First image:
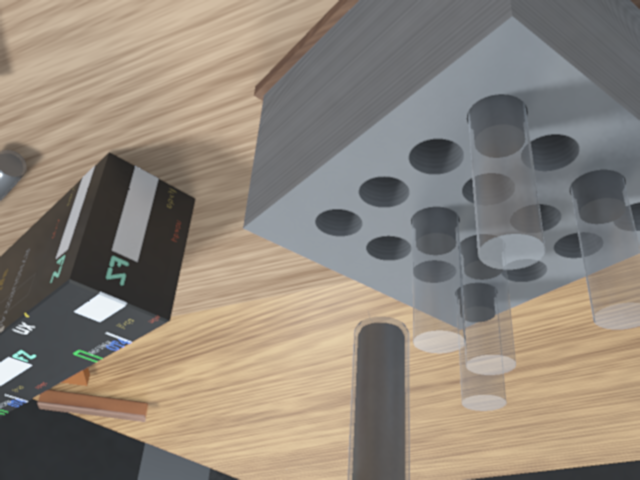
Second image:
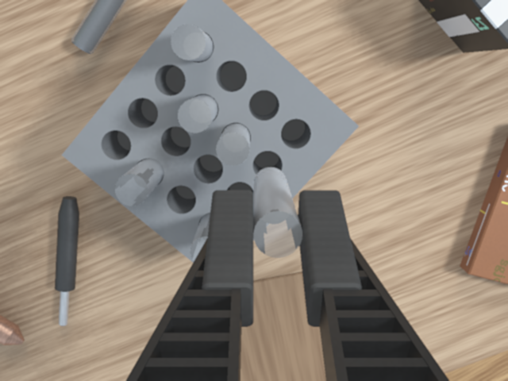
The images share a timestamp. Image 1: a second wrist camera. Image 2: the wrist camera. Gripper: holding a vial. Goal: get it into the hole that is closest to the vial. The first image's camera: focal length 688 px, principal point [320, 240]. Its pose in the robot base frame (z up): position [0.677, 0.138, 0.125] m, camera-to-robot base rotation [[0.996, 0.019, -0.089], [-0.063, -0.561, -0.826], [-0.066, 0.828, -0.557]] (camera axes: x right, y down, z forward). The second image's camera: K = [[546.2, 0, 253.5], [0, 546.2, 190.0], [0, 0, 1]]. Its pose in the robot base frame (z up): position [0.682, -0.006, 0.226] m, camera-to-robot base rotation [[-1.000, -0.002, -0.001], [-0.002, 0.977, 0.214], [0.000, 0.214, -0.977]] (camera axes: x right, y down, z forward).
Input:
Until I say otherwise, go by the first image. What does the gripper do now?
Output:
It's lined up and straight, so push it straight in.
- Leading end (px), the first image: [381, 328]
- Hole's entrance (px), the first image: [384, 192]
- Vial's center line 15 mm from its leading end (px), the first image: [380, 408]
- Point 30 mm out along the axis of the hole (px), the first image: [381, 323]
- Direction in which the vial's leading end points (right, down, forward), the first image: [0.07, -0.83, 0.56]
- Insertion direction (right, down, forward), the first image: [0.07, -0.83, 0.56]
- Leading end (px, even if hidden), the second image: [270, 183]
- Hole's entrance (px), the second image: [267, 165]
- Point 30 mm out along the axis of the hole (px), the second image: [270, 182]
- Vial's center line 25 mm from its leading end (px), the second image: [273, 203]
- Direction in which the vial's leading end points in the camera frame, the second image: [0.00, -0.21, 0.98]
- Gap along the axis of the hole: 31 mm
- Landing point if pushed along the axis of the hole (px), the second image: [267, 165]
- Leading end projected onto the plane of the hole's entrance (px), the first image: [384, 192]
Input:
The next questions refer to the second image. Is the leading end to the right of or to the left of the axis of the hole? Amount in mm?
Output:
0 mm
